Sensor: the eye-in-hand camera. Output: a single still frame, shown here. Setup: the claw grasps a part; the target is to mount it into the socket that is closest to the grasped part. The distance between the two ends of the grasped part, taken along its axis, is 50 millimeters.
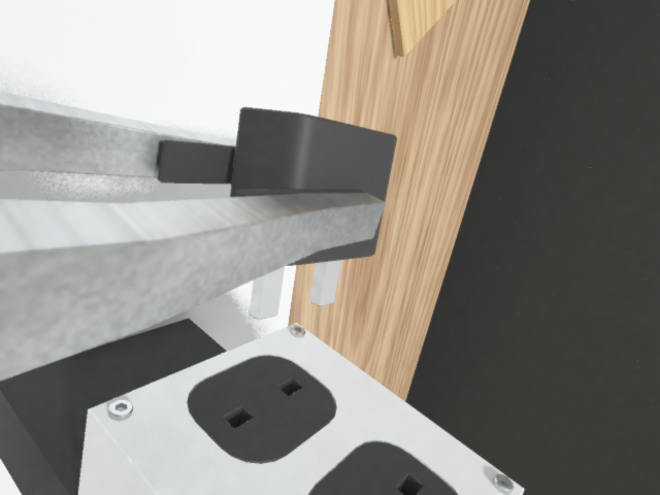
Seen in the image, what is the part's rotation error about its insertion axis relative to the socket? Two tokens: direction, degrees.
clockwise 6

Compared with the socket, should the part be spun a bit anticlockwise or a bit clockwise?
anticlockwise

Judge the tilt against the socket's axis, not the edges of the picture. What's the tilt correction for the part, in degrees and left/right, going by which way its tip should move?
8° left

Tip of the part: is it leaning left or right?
Right.

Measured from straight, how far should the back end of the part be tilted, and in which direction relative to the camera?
9°, toward the camera

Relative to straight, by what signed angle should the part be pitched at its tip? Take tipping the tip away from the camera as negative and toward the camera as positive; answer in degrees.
-9°

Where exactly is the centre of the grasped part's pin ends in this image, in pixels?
[294, 309]

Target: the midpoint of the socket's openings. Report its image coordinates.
[266, 400]

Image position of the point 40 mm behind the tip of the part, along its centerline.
[317, 161]

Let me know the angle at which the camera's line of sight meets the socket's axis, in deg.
48 degrees

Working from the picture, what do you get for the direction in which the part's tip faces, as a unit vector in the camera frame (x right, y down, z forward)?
[-0.16, 0.96, 0.22]

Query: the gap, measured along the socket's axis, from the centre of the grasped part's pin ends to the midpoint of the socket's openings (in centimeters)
3.28 cm

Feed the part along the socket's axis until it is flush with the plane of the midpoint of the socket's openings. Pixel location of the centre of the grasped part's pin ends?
[266, 401]

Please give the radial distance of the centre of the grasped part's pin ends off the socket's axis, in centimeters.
0.02 cm

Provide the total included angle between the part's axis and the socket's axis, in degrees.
12 degrees
